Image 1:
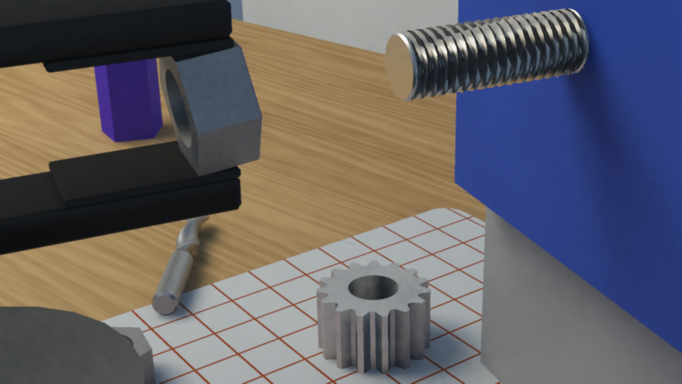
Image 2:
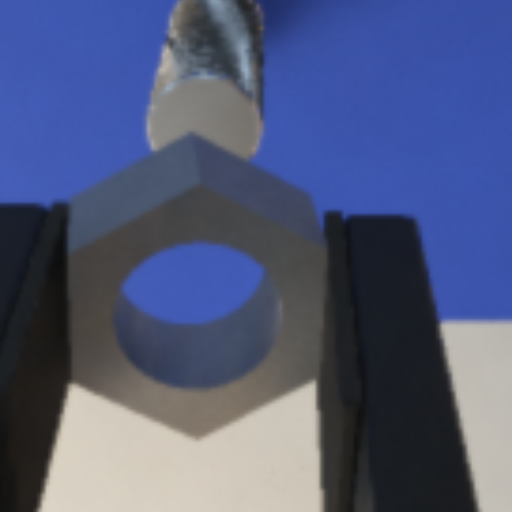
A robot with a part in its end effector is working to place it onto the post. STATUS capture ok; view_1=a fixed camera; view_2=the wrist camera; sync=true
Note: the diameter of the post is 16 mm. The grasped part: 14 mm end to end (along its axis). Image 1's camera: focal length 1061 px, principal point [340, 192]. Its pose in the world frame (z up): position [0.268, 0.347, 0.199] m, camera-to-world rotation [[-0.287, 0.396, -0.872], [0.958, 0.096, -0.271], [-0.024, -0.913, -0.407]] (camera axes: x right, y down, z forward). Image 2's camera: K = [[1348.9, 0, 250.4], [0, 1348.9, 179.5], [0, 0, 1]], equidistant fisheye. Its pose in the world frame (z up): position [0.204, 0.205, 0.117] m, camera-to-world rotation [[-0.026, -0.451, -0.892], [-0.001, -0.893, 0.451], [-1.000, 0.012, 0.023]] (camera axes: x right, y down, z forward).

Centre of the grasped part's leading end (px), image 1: [239, 92]
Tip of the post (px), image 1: [398, 67]
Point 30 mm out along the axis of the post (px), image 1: [272, 86]
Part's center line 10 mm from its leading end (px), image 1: [194, 104]
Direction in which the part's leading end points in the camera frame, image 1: [0.92, -0.28, 0.29]
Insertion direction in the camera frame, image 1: [0.92, -0.18, 0.34]
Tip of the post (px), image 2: [204, 129]
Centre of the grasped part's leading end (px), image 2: [190, 256]
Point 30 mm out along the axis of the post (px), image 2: [191, 226]
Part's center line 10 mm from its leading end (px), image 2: [195, 301]
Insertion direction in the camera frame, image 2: [0.02, -0.40, 0.92]
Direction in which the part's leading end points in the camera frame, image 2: [-0.10, -0.40, 0.91]
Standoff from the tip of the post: 37 mm
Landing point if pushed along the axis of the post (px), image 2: [205, 130]
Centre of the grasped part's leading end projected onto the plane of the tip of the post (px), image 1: [398, 67]
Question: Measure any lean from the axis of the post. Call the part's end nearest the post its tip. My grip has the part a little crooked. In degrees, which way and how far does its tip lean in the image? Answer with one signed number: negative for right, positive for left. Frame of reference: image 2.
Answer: 6°
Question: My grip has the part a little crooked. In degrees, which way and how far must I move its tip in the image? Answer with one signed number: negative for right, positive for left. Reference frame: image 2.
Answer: -6°
